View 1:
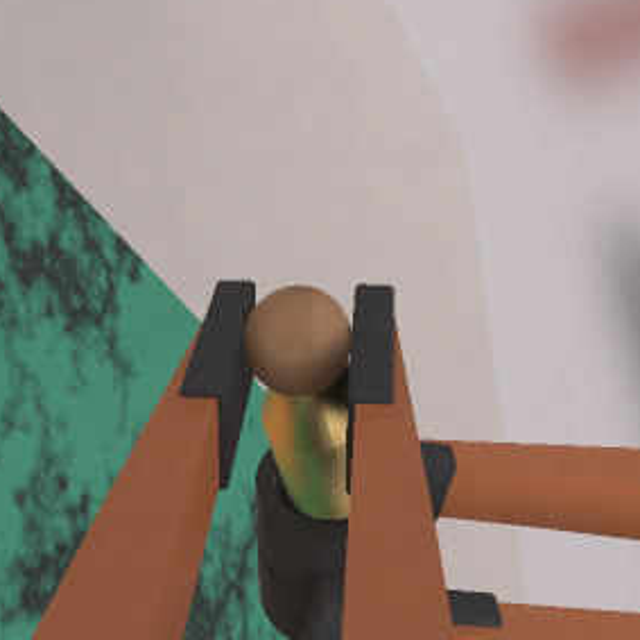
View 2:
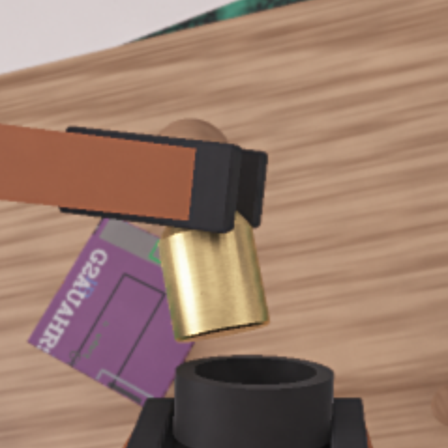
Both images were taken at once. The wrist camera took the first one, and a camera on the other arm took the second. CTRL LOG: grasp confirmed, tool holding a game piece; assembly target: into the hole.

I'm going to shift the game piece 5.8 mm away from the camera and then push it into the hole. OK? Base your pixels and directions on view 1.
No. Swing the game piece's back end 10° right and 15° away from the camera, pivoting on its leading end. Then make that move, and push it straight in.
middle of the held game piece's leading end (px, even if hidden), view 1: [337, 471]
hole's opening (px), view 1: [339, 476]
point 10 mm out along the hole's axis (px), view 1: [339, 425]
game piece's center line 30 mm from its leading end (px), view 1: [299, 345]
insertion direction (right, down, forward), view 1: [-0.01, 0.93, 0.37]
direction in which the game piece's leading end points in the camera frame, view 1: [0.17, 0.79, 0.58]
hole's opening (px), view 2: [255, 370]
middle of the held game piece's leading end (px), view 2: [223, 333]
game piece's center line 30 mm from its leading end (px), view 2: [192, 167]
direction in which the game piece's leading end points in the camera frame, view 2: [0.20, 0.97, -0.13]
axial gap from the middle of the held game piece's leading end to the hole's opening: 6.0 mm
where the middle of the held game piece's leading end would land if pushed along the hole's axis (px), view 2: [222, 367]
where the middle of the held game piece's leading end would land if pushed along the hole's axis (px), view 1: [337, 502]
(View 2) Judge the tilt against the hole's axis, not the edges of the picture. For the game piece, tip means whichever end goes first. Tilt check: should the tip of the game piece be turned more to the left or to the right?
left
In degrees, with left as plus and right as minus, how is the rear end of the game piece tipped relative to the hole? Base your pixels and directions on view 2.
+12°
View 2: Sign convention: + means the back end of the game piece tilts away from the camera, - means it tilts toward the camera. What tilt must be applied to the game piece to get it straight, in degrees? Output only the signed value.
-13
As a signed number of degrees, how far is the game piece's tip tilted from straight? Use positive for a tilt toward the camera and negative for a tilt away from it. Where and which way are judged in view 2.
+13°
